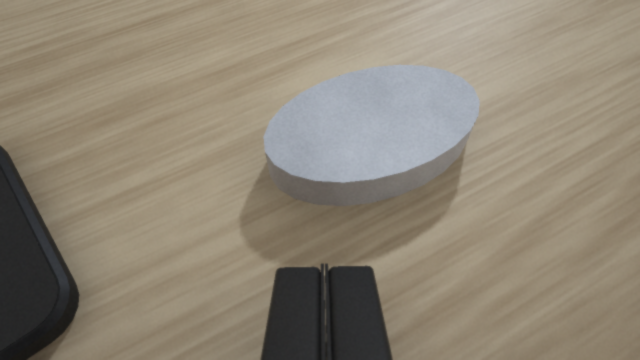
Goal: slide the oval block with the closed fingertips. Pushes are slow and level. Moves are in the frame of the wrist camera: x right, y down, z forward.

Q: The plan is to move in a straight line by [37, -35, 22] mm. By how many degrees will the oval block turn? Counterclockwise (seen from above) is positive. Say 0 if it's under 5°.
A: 17

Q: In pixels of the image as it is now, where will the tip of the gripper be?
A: [452, 151]
